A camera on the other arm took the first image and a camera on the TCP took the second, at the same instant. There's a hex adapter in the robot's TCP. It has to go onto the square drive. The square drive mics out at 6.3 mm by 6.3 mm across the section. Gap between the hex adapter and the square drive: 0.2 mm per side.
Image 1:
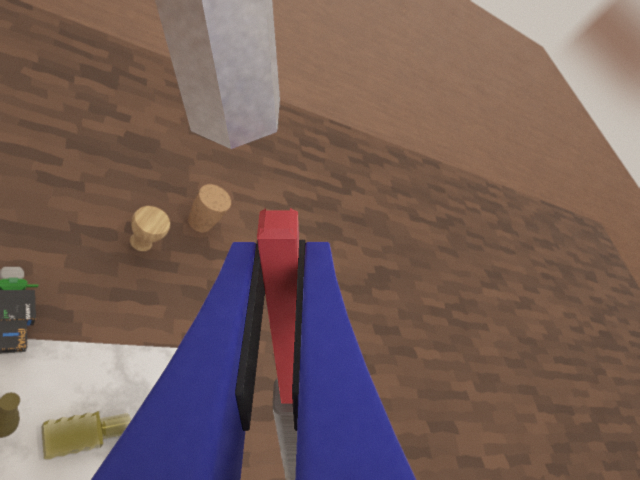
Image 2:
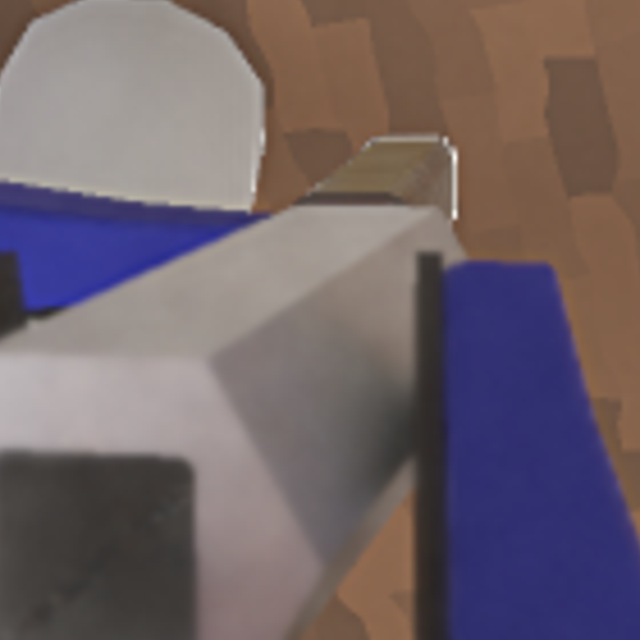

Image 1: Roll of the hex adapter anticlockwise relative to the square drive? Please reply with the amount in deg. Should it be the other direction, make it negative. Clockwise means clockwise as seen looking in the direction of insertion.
-0.7
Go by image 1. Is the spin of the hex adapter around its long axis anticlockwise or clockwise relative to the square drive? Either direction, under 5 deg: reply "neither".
neither
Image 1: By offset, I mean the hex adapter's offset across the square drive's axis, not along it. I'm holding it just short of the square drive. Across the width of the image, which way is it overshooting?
To the left.
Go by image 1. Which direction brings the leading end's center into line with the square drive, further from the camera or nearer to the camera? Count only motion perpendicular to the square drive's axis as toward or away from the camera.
Nearer
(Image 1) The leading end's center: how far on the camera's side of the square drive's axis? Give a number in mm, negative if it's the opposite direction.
-9.6
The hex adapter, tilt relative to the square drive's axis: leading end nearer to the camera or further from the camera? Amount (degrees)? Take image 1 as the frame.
Further, 5.3 deg
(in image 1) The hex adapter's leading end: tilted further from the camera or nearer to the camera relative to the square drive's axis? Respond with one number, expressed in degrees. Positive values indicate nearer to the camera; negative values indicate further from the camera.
-5.3
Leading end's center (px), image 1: x=237, y=116
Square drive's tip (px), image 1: x=277, y=219
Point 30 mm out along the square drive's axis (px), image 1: x=260, y=40
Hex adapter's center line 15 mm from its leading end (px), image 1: x=221, y=24
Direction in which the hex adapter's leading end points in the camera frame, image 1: [0.00, 0.58, 0.82]
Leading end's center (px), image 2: x=369, y=327
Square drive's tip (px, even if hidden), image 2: x=239, y=390
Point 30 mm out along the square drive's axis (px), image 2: x=142, y=509
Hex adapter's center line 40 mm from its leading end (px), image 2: x=159, y=502
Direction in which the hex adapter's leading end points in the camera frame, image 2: [0.14, -0.11, 0.98]
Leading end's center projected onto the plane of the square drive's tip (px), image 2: x=389, y=292
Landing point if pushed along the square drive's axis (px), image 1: x=246, y=182
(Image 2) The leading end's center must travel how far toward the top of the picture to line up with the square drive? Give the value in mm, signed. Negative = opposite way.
-5.8
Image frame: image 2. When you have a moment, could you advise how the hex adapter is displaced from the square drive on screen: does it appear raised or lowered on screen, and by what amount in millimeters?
Raised, 5.8 mm
